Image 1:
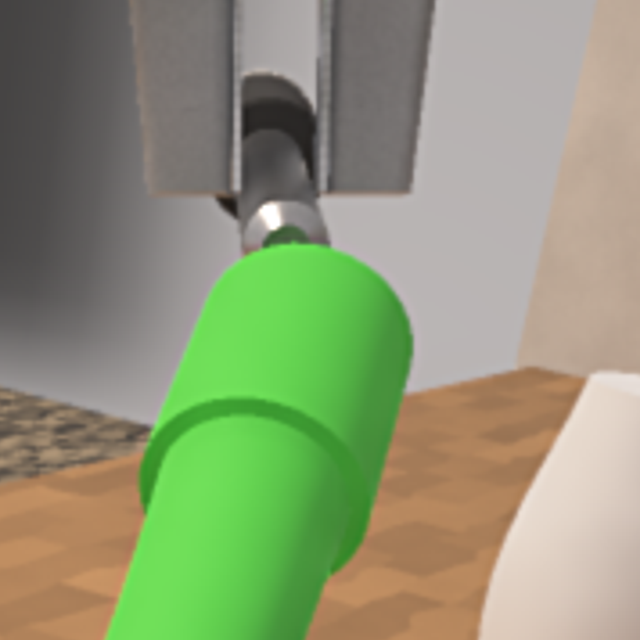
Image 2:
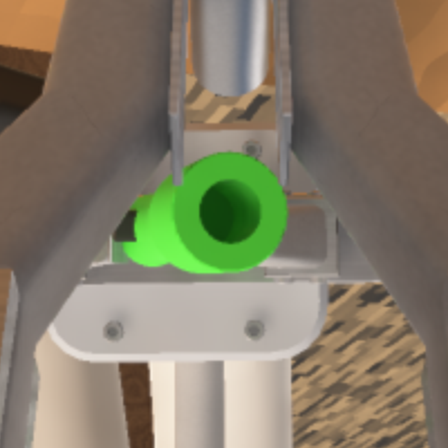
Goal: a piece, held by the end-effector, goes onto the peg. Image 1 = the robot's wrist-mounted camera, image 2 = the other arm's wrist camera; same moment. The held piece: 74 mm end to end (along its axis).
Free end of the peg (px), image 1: (286, 250)
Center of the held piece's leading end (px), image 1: (306, 340)
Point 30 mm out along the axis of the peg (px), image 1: (299, 309)
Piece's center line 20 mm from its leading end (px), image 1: (259, 480)
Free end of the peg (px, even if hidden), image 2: (230, 71)
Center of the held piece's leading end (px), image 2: (230, 211)
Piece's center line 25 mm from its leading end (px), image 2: (198, 219)
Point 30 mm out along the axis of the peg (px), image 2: (230, 175)
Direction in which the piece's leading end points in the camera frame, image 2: [0.21, -0.21, -0.95]
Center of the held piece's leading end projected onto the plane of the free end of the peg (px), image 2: (230, 71)
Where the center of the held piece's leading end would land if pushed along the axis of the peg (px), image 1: (286, 250)
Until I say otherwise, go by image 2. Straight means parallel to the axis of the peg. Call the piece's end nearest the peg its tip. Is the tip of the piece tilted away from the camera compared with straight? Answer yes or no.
no
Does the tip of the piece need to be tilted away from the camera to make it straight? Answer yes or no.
yes
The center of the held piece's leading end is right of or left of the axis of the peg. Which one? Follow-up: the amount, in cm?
0.00 cm
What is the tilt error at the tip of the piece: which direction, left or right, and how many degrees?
Right, 12°
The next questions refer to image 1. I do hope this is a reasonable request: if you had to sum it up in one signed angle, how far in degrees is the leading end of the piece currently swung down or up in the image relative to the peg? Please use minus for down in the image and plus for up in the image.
+19°
